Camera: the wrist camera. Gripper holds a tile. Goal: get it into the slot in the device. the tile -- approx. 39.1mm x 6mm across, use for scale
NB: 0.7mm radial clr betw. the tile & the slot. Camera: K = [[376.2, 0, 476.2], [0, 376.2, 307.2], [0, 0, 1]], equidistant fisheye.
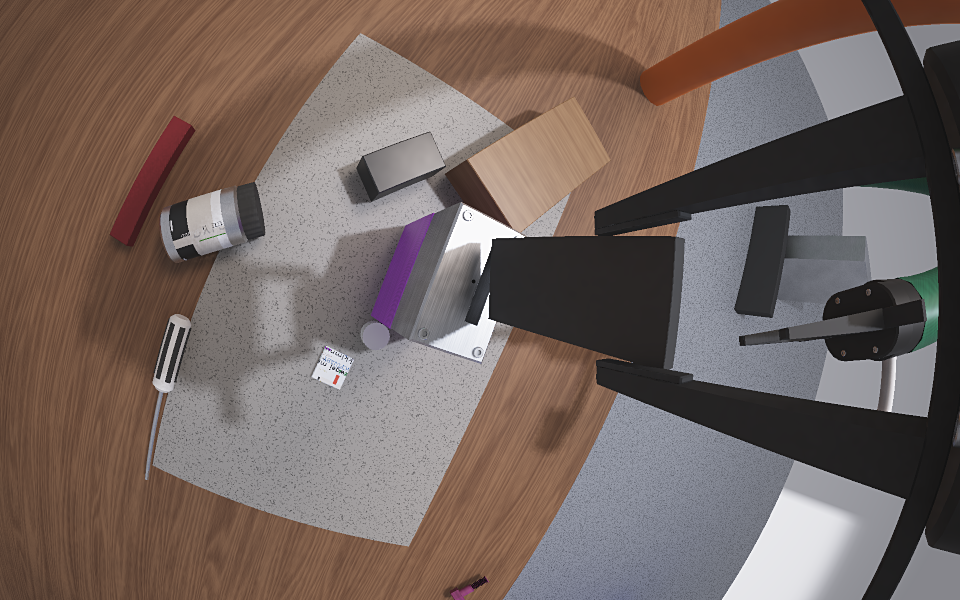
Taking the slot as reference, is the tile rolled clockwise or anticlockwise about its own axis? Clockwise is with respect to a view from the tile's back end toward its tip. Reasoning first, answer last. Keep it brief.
Across its tip, its midline runs from (493, 318) to (496, 238)
Matched to the slot, that would run from (481, 316) to (508, 242)
So it's rolled about 21° anticlockwise
Final answer: Anticlockwise
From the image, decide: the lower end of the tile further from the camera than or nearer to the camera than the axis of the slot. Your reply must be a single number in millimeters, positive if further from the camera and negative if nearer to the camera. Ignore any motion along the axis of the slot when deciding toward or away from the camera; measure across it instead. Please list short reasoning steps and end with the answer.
Tip at (494, 279), slot at (484, 286)
Gap along the axis ≈ 11.1 mm
Pushed straight in, it lands at (484, 278)
Its miss has a component of 0.3 px nearer to the camera
Scale that way ≈ 1.75 px/mm
Offset = 0.3 / 1.75 = 0.2 mm
Final answer: -0.2
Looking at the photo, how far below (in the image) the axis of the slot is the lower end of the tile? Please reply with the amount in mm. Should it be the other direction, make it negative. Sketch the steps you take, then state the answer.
Tip at (494, 279), slot at (484, 286)
Gap along the axis ≈ 11.1 mm
Pushed straight in, it lands at (484, 278)
Its miss has a component of 7.8 px toward the top of the picture
Scale that way ≈ 1.95 px/mm
Offset = 7.8 / 1.95 = 4.0 mm
Final answer: -4.0
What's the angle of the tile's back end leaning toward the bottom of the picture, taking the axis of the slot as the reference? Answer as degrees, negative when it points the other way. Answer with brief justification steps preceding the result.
Tip at (494, 279)
50 mm back along its center line: (566, 288)
If it were straight, that would be at (557, 282)
The difference has a component of 5.5 px toward the bottom of the picture
At about 2.67 px/mm, that's 5.5 / 2.67 = 2.1 mm
Its back end leans asin(2.1 / 50) = 2° that way, so its tip points toward the top of the picture
Final answer: 2
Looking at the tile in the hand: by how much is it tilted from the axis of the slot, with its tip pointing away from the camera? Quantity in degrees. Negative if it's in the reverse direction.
-5
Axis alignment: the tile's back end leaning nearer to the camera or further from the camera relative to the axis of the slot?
Further
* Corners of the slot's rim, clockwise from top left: (491, 247), (503, 252), (477, 325), (464, 321)
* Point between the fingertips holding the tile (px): (602, 297)
